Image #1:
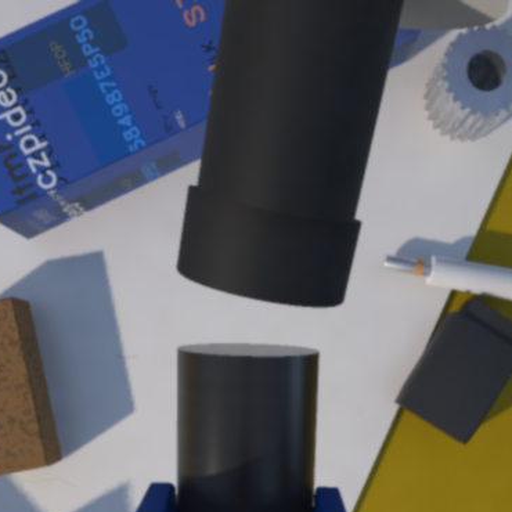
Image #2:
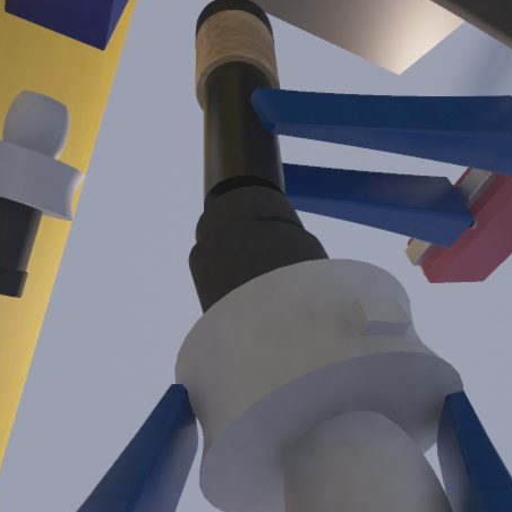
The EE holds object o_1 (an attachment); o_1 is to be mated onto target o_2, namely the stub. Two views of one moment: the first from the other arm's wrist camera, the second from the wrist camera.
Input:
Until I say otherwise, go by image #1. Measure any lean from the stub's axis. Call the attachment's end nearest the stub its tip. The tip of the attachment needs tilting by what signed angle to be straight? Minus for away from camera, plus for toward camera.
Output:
+9.8°
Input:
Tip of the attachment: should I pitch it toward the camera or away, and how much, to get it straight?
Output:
Toward, 9.8°
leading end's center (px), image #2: (247, 229)
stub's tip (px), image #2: (246, 208)
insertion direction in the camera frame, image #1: [-0.03, 0.98, 0.18]
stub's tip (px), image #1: (248, 349)
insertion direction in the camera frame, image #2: [-0.13, -0.79, 0.60]
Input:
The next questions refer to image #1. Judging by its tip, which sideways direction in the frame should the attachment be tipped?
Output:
Right
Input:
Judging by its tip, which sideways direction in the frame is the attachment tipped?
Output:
Left
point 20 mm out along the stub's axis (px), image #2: (249, 261)
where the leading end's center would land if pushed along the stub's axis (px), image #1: (259, 348)
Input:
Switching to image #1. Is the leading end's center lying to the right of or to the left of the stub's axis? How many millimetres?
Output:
right, 2 mm
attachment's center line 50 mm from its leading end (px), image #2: (308, 375)
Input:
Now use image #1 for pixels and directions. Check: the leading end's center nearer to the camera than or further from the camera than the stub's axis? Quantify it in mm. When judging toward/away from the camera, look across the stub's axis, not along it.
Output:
further, 1 mm
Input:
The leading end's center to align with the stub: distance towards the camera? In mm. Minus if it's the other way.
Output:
1
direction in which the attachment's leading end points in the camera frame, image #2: [-0.35, -0.70, 0.62]
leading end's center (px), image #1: (260, 285)
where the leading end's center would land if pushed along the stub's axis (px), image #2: (245, 203)
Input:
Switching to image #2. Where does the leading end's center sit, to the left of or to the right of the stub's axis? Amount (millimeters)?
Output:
0 mm
